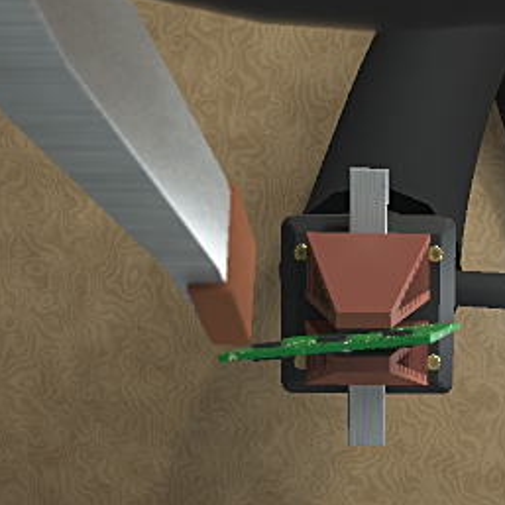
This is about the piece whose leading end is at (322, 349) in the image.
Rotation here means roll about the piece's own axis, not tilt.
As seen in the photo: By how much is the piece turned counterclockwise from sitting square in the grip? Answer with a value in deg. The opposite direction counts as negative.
7

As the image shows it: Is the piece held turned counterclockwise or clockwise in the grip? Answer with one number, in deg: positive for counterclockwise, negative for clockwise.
7
